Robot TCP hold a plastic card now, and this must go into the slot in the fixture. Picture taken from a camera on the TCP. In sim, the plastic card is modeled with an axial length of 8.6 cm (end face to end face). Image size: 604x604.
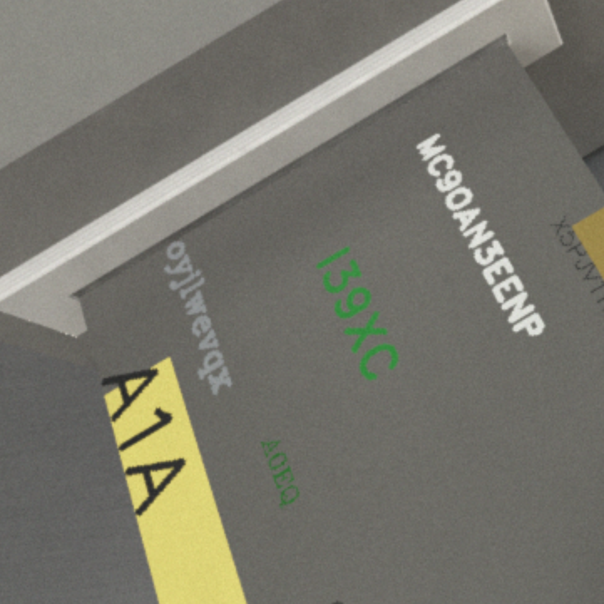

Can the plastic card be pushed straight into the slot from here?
Yes. It's lined up and straight, so push it straight in.
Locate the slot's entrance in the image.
[292, 168]
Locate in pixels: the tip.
[294, 170]
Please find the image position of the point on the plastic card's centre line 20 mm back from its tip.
[360, 323]
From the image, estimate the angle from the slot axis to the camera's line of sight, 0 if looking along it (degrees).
53.4
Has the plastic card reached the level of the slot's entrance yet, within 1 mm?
Yes
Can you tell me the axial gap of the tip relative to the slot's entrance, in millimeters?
0.3
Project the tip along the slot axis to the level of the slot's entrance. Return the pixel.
[293, 168]
